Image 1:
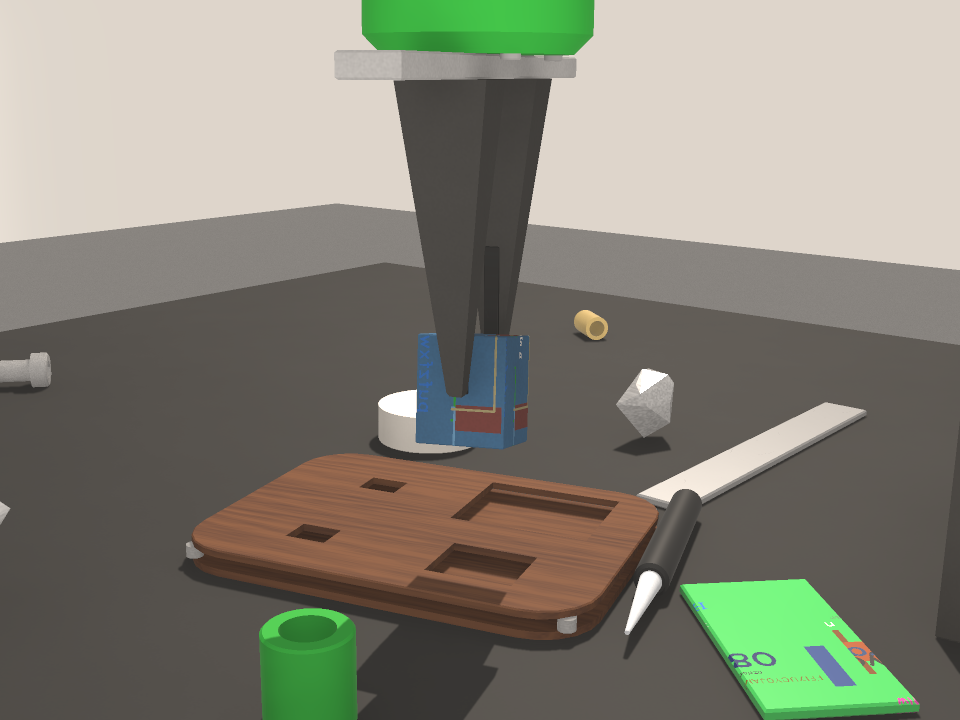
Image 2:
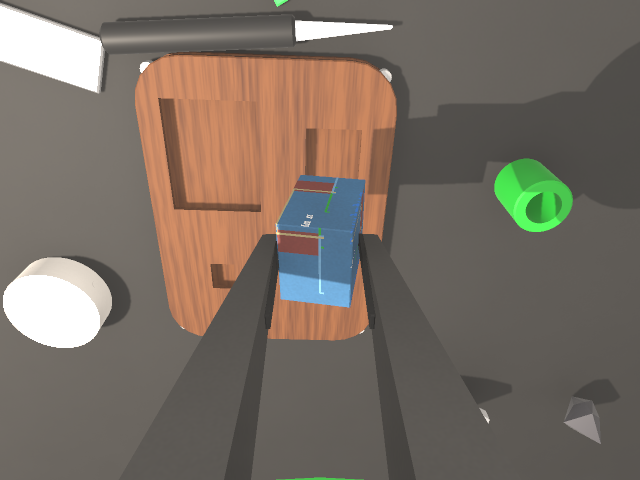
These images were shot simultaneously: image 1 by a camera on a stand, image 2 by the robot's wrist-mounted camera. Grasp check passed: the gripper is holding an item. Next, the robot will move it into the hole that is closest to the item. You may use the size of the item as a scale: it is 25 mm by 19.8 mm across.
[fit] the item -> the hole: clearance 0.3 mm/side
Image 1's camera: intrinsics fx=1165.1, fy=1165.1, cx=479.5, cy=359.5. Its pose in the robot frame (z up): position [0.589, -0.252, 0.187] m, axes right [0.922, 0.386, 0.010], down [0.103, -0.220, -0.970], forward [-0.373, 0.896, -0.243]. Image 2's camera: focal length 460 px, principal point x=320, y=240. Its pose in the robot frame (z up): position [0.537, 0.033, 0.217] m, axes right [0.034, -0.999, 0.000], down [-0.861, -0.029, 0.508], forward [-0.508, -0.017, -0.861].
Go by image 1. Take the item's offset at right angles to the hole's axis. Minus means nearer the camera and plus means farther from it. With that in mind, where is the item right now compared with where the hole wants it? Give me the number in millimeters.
+2 mm

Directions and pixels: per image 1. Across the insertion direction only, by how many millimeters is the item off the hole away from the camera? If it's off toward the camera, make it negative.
+2 mm

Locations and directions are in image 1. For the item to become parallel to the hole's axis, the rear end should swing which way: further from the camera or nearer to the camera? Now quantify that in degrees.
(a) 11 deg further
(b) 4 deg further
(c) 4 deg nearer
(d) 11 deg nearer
d

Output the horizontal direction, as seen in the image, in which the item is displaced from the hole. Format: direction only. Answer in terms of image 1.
left

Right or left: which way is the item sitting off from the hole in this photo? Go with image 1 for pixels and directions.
left

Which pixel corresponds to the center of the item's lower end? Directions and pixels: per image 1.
x=472, y=442

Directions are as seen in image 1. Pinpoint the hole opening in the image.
x=481, y=563

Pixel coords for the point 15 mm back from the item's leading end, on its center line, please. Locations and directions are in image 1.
x=473, y=387

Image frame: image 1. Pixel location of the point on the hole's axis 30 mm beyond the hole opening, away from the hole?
x=482, y=461

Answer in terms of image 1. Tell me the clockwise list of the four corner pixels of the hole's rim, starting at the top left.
x=424, y=569, x=454, y=542, x=537, y=557, x=511, y=586

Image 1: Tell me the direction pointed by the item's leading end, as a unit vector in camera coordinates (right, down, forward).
[-0.03, 1.00, 0.05]

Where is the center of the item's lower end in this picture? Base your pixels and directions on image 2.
x=332, y=212

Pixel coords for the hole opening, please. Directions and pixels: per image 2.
x=332, y=162

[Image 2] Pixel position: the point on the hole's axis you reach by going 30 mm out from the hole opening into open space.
x=334, y=196

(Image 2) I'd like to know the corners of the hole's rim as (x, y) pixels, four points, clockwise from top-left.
x=305, y=128, x=362, y=130, x=356, y=194, x=304, y=192

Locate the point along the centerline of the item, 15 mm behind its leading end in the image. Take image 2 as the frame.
x=324, y=238

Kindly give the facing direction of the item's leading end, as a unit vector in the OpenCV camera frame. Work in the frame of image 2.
[0.18, -0.54, 0.82]

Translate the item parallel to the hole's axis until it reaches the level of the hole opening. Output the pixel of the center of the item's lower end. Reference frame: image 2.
x=330, y=171

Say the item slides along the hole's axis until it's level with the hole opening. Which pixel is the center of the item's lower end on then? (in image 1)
x=471, y=560
